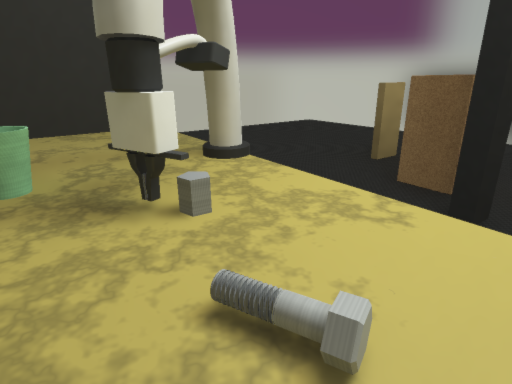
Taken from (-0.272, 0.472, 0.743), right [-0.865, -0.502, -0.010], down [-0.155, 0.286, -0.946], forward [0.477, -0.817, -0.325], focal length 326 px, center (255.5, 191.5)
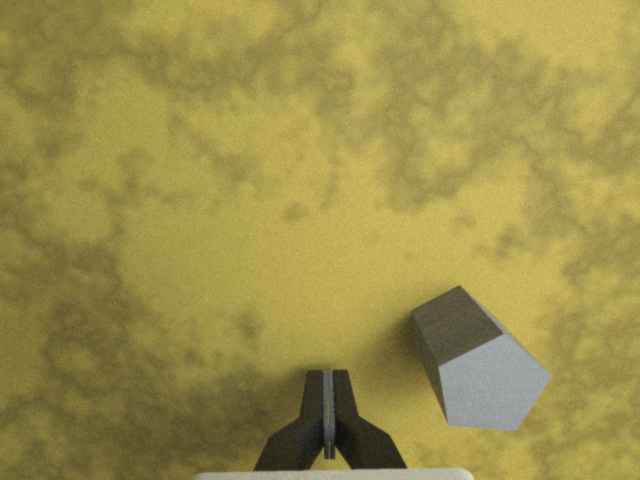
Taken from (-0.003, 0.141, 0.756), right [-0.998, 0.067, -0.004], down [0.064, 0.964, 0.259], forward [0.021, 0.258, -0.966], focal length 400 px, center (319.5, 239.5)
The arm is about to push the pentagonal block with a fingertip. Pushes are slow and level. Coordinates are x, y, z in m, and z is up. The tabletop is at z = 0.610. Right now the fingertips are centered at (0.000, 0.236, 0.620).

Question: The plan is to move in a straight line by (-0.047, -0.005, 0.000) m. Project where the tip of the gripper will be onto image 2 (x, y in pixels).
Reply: (448, 366)

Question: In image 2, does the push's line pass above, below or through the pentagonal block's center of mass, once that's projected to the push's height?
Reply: Below it

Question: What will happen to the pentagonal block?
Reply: It slides, and turns counterclockwise by about 45° (seen from above).
